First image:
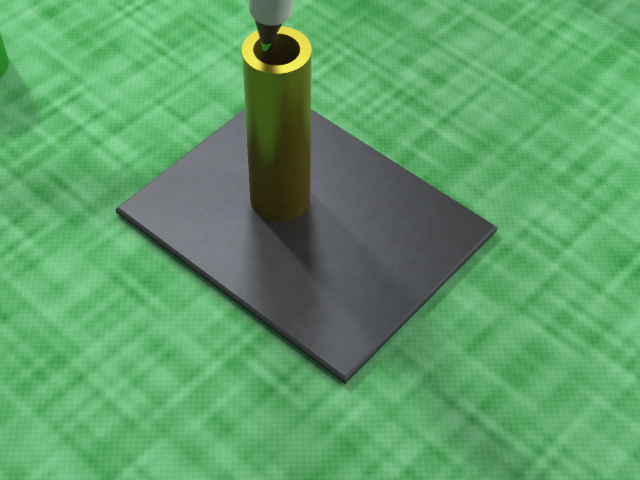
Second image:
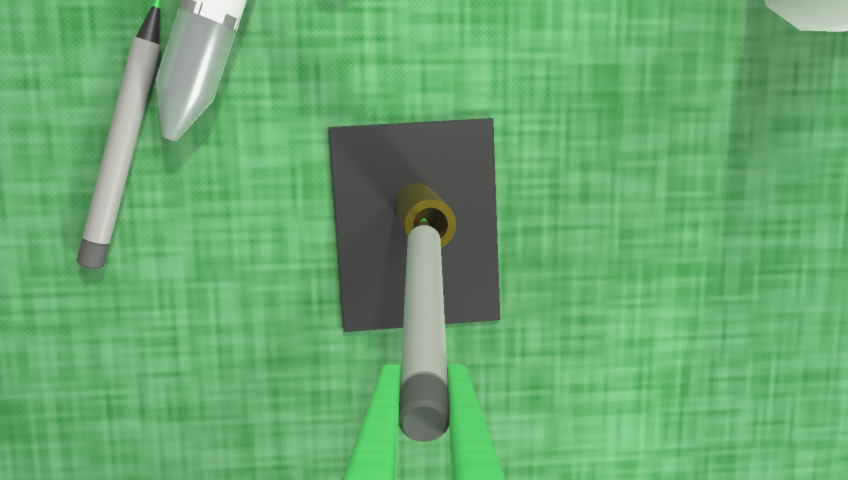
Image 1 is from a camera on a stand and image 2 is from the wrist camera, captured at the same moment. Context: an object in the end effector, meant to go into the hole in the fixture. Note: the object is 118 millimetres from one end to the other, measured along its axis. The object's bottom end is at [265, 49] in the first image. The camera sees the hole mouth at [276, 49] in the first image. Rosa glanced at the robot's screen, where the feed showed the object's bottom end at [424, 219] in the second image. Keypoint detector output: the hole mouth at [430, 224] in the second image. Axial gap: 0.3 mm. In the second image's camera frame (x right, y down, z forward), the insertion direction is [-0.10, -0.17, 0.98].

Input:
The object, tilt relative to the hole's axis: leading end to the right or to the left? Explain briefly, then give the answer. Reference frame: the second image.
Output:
Leading end at [424, 219]
50 mm back along its center line: [424, 281]
If it were straight, that would be at [440, 244]
The difference has a component of 15.4 px to the left
At about 3.31 px/mm, that's 15.4 / 3.31 = 4.7 mm
Its back end leans asin(4.7 / 50) = 5° that way, so its leading end points to the right
Final answer: right
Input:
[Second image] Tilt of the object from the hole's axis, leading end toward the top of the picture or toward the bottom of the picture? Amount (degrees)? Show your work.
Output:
Leading end at [424, 219]
50 mm back along its center line: [424, 281]
If it were straight, that would be at [440, 244]
The difference has a component of 37.8 px toward the bottom of the picture
At about 3.26 px/mm, that's 37.8 / 3.26 = 11.6 mm
Its back end leans asin(11.6 / 50) = 13° that way, so its leading end points toward the top of the picture
Final answer: 13° up
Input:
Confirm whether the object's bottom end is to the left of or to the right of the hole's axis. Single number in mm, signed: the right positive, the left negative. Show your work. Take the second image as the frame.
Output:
Leading end at [424, 219], hole at [430, 224]
Gap along the axis ≈ 0.3 mm
Pushed straight in, it lands at [423, 219]
Its miss has a component of 6.7 px to the left
Scale that way ≈ 2.72 px/mm
Offset = 6.7 / 2.72 = 2.5 mm
Final answer: -2.5
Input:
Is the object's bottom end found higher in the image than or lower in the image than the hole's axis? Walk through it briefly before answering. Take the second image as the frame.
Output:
Leading end at [424, 219], hole at [430, 224]
Gap along the axis ≈ 0.3 mm
Pushed straight in, it lands at [423, 219]
Its miss has a component of 5.2 px toward the top of the picture
Scale that way ≈ 2.71 px/mm
Offset = 5.2 / 2.71 = 1.9 mm
Final answer: higher
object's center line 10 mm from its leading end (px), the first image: [267, 27]
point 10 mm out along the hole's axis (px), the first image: [276, 20]
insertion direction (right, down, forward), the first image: [-0.02, 0.62, 0.79]
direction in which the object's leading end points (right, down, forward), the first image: [-0.12, 0.42, 0.90]
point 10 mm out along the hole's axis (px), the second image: [433, 229]
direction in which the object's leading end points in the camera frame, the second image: [0.00, -0.40, 0.92]
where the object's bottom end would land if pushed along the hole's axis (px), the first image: [265, 50]
